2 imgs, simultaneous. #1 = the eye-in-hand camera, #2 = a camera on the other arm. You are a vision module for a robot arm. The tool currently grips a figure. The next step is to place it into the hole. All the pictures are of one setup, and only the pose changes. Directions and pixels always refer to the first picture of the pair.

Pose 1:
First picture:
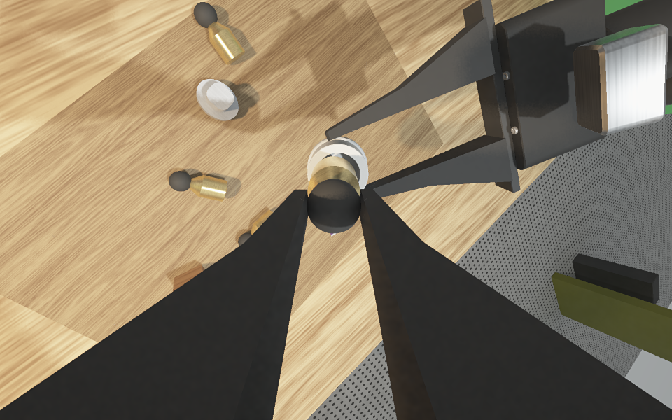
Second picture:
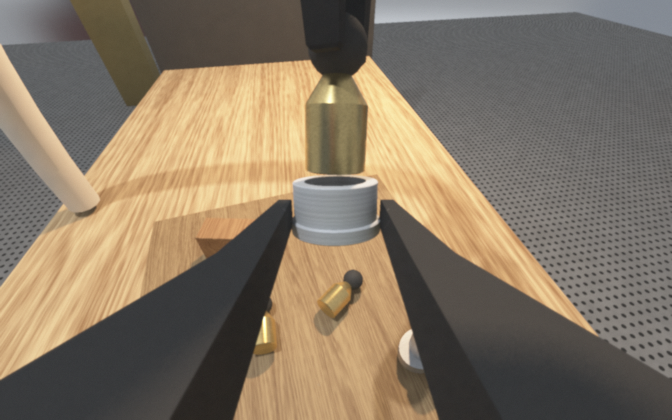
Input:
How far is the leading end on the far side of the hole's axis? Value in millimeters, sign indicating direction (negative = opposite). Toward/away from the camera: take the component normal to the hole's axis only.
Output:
0.9
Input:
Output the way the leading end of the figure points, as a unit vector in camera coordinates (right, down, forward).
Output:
[-0.01, -0.35, 0.94]
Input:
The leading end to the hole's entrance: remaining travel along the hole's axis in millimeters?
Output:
4.3 mm

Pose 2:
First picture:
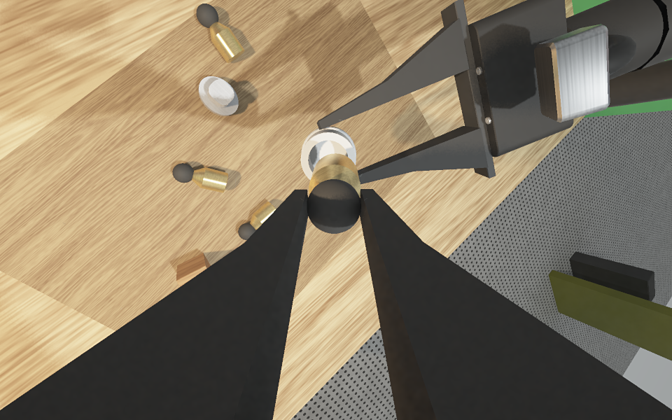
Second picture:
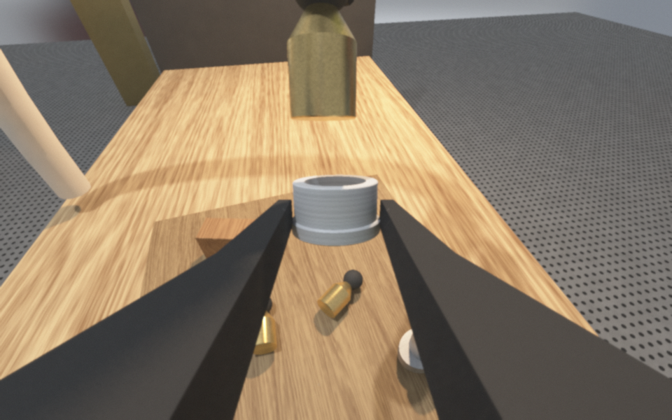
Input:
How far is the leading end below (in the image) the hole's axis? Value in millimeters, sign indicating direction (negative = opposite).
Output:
3.0
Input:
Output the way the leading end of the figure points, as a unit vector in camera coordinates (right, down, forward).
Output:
[0.01, -0.39, 0.92]
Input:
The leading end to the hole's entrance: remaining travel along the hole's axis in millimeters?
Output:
26.9 mm

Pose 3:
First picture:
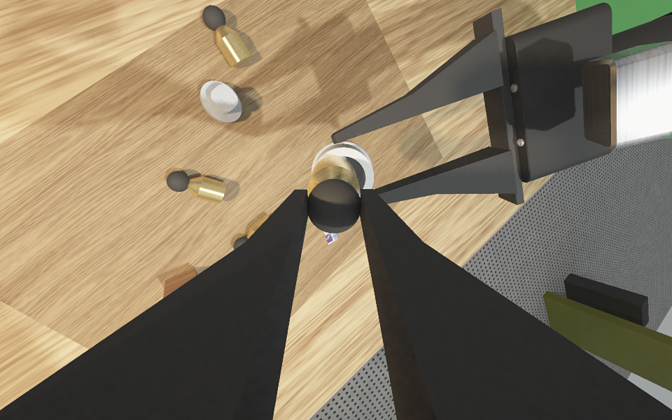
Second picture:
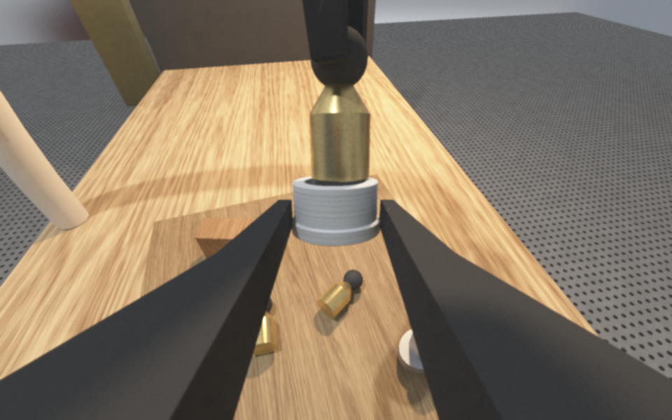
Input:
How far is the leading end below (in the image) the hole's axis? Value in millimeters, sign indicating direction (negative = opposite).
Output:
-0.6
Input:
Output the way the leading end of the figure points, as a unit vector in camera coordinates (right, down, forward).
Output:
[-0.01, -0.35, 0.94]
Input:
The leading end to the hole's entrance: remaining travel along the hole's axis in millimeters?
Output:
0.7 mm

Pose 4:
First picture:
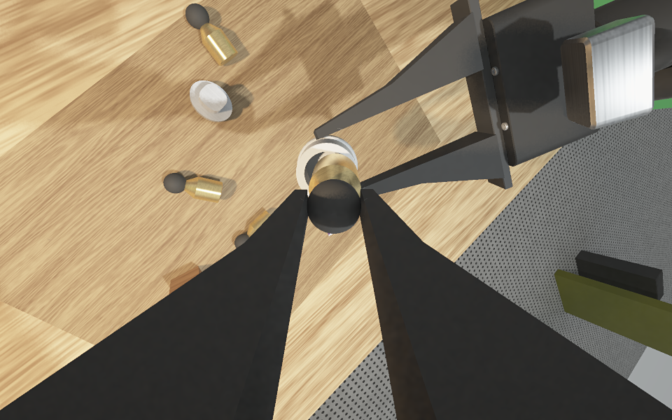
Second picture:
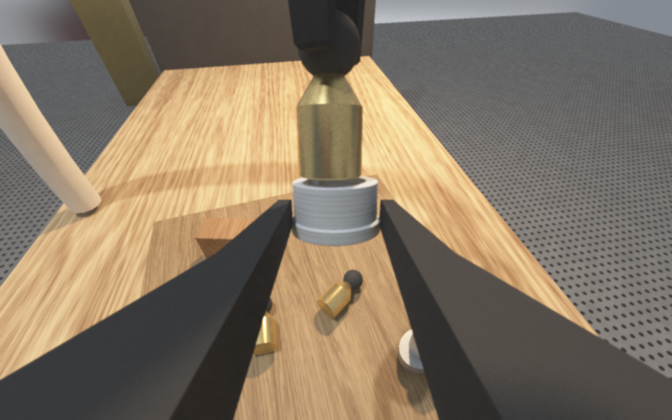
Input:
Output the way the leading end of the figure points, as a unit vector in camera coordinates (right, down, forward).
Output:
[0.01, -0.39, 0.92]
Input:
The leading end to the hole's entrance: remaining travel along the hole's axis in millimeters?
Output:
3.1 mm

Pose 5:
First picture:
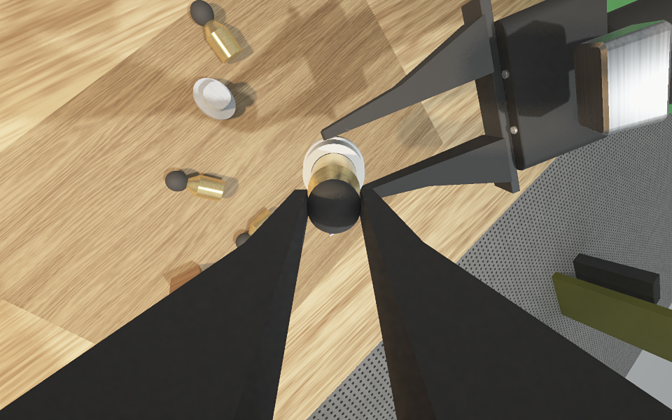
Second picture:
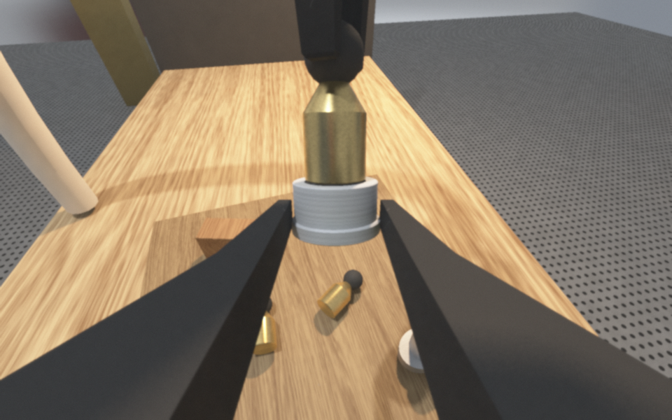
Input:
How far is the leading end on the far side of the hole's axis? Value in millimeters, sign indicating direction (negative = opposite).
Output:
-0.2
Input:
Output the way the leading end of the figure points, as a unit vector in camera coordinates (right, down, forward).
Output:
[-0.01, -0.39, 0.92]
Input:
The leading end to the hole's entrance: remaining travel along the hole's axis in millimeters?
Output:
0.8 mm

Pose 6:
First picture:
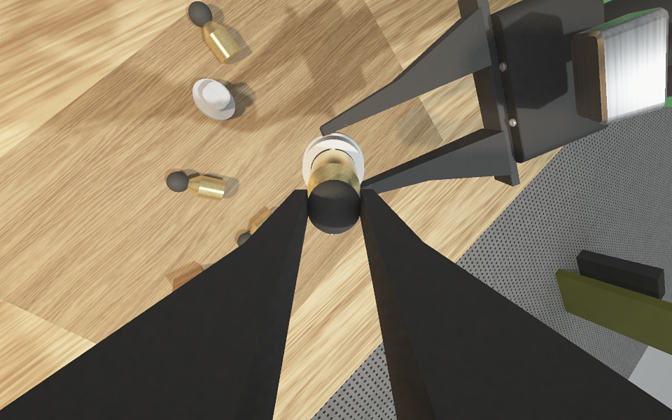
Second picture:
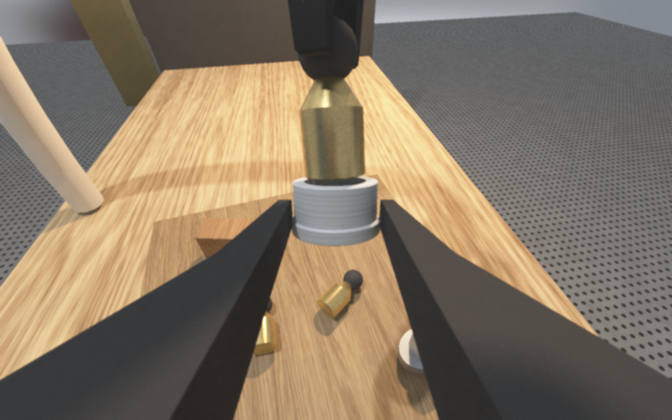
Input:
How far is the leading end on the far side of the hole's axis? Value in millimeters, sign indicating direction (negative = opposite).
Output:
-0.2
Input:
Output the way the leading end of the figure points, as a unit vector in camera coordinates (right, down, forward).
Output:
[-0.01, -0.43, 0.90]
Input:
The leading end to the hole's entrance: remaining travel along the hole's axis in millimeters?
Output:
2.4 mm
